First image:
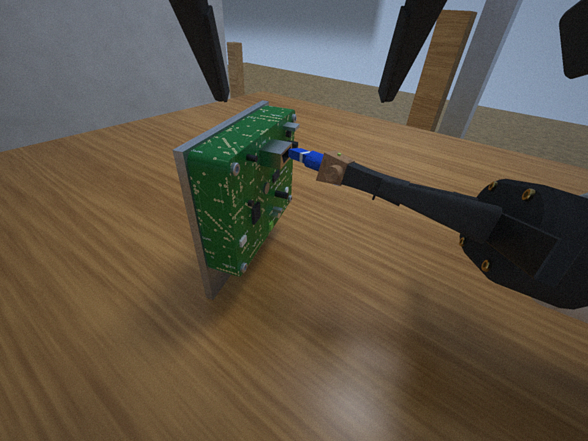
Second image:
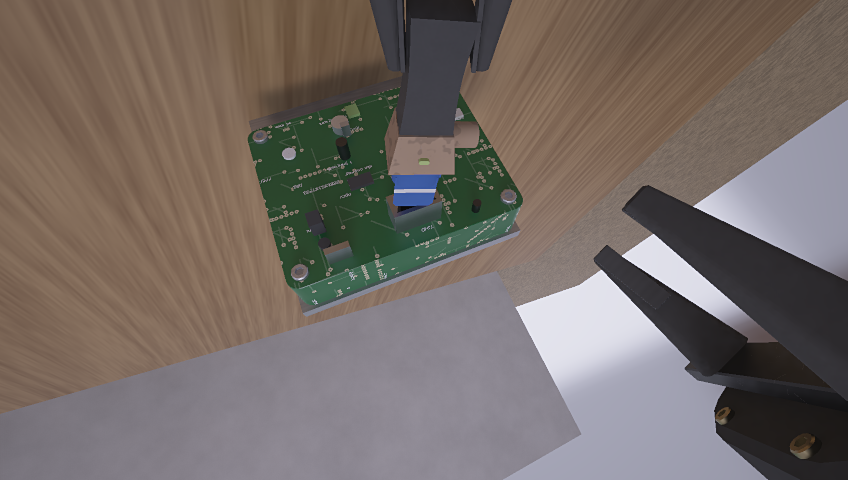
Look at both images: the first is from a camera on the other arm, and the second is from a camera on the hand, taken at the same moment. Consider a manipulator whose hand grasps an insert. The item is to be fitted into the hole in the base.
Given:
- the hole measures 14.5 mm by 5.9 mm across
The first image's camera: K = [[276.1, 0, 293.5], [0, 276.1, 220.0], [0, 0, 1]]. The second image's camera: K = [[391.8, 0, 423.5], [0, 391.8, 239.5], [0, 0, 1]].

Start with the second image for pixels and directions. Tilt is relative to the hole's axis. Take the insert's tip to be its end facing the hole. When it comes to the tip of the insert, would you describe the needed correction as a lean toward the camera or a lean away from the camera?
Away
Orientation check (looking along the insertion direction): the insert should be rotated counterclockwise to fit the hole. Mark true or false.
True
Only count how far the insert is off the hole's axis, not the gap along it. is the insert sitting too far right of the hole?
no
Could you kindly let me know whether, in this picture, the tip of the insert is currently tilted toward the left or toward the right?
The tip is tilted toward the left.
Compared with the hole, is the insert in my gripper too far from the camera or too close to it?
It's too close to the camera.
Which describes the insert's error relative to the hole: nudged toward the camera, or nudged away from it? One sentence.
It's nudged toward the camera.
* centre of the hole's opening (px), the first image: x=286, y=155
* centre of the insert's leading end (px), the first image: x=291, y=152
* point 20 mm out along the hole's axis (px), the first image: x=321, y=162
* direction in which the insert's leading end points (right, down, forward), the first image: [-0.87, -0.39, 0.31]
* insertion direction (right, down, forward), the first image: [-0.94, -0.23, 0.23]
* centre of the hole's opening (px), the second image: x=413, y=198
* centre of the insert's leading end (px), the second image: x=411, y=200
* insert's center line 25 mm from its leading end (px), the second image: x=420, y=144
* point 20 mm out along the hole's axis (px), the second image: x=412, y=163
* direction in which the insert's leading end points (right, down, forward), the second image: [-0.13, 0.55, 0.83]
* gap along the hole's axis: 2.6 mm
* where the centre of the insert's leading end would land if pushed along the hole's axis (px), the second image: x=411, y=204
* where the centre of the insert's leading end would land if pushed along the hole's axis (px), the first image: x=287, y=151
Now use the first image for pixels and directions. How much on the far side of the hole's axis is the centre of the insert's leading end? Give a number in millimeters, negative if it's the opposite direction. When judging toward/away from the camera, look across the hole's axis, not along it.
0.6
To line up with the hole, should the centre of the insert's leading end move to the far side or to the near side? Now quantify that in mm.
0.6 mm to the near side
